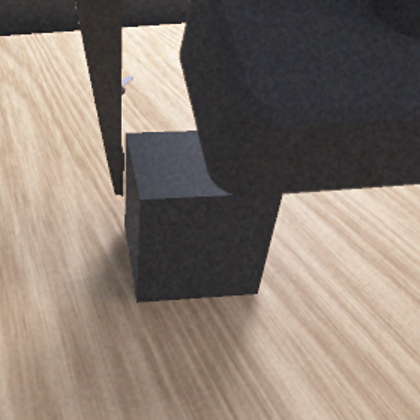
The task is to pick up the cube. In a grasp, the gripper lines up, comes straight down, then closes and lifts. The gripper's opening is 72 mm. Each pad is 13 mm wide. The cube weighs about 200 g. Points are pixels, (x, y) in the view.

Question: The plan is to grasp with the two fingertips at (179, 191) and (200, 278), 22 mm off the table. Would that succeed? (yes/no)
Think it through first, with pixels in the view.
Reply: Way in: clear.
The fingers overlap it by 39 mm from their tips.
Width at the pads: 61 mm
Once gripped, the pads press on it head-on.
Weight: about 200 g
Center of mass: (190, 212), 1 mm horizontally from the middle of where it's gripped
The pads can hold that.
Answer: yes
